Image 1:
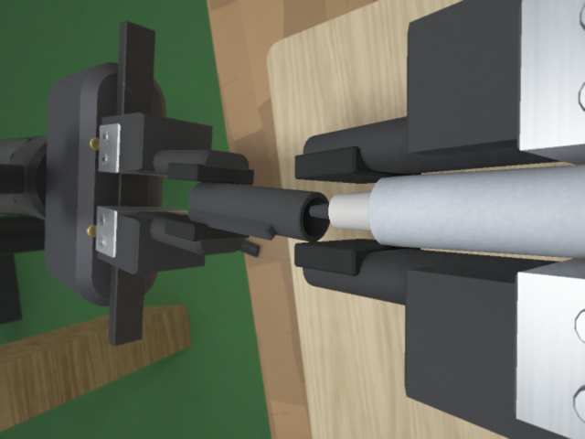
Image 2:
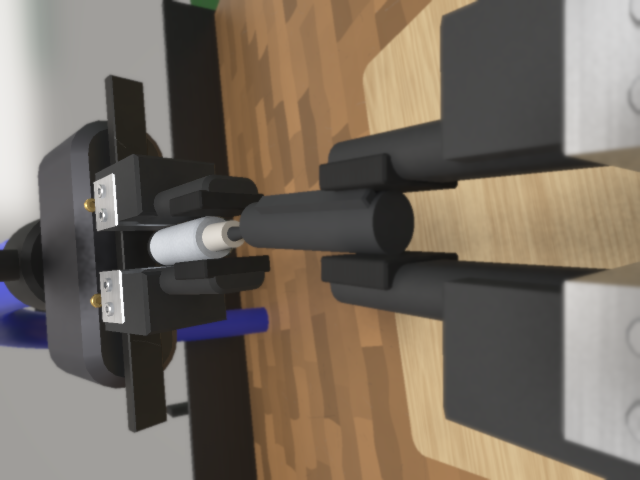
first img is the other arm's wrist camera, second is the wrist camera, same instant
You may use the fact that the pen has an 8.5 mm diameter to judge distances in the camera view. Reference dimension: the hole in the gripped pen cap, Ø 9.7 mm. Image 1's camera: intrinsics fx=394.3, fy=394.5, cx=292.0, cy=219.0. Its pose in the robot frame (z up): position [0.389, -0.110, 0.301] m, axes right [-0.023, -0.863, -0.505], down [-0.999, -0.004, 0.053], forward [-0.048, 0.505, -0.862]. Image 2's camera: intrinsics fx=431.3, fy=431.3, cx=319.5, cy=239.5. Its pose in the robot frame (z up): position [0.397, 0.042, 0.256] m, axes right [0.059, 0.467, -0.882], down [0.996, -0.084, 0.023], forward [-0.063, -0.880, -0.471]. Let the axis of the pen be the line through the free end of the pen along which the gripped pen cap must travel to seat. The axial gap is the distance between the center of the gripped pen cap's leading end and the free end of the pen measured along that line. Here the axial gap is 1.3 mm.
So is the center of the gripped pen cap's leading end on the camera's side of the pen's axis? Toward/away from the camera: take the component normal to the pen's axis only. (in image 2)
No
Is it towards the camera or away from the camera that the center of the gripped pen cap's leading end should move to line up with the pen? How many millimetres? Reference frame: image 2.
Towards, 3.0 mm
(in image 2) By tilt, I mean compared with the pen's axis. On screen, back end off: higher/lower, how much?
Lower, 6°
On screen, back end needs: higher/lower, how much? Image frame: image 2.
Higher, 6°
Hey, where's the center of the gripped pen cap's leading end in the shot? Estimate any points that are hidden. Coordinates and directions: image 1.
(316, 217)
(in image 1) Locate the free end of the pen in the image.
(312, 211)
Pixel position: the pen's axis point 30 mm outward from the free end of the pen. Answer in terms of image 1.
(231, 211)
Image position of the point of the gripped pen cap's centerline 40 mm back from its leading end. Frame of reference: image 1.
(216, 202)
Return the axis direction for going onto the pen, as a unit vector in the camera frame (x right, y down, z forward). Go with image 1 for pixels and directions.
[0.74, 0.02, -0.68]
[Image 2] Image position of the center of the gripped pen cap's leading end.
(258, 224)
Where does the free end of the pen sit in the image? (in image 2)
(247, 231)
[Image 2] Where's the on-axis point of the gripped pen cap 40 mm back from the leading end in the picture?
(369, 222)
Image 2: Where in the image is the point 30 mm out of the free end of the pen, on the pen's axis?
(320, 216)
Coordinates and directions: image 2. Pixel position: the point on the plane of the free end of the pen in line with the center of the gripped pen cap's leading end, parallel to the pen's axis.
(256, 225)
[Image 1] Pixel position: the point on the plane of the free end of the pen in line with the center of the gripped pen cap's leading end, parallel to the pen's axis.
(320, 217)
